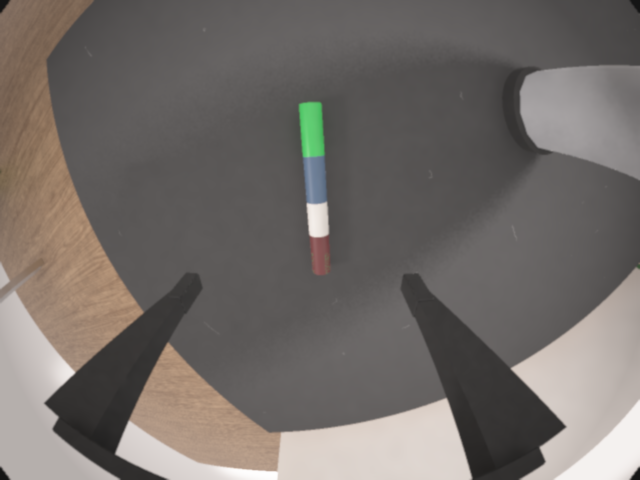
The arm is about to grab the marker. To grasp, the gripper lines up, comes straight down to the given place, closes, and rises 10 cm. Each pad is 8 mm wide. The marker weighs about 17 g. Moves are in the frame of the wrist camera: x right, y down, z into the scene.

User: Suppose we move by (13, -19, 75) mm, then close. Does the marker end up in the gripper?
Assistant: No

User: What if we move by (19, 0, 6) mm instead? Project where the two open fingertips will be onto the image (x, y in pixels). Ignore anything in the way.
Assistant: (236, 281) and (429, 278)

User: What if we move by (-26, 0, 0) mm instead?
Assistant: (164, 278) and (351, 283)

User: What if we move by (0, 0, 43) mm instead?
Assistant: (229, 271) and (380, 271)

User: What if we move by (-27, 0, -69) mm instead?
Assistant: (64, 302) and (386, 336)
